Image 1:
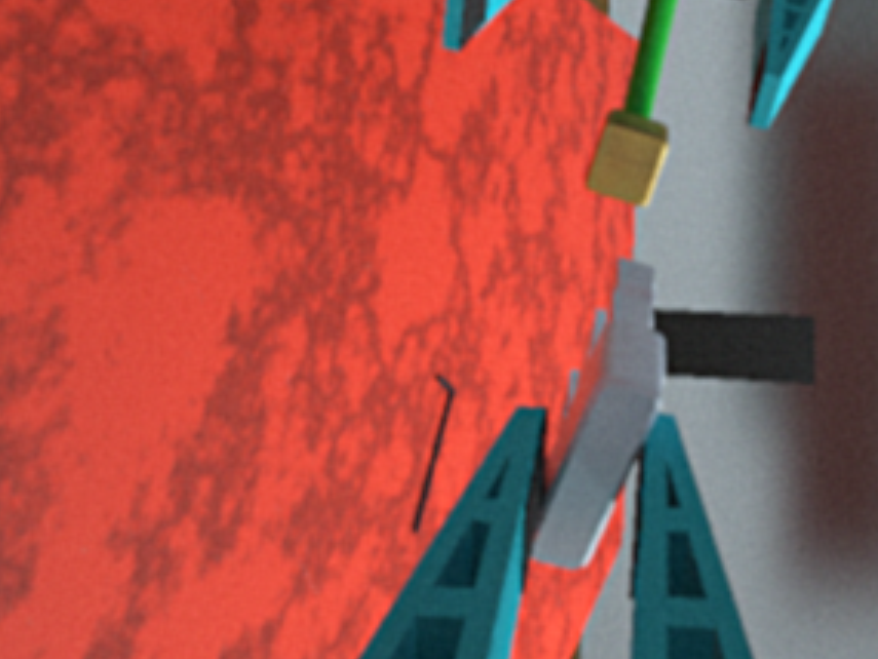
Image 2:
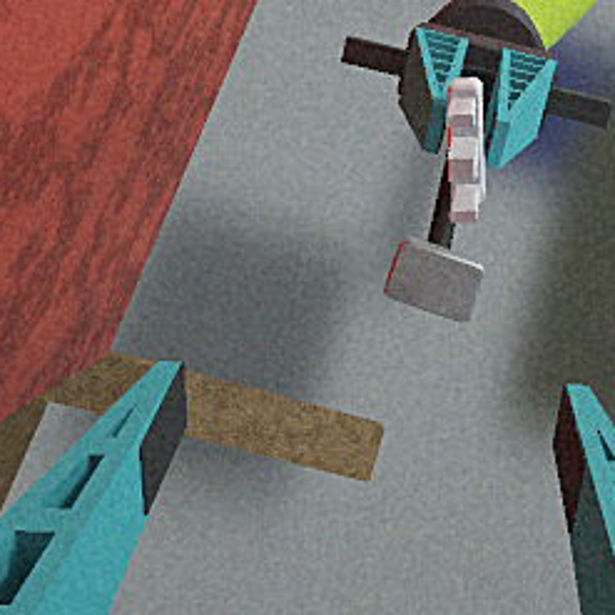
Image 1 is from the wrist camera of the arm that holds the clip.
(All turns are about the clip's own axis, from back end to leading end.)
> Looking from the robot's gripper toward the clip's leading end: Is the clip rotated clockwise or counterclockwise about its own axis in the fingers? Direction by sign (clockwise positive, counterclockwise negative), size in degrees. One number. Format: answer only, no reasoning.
+16
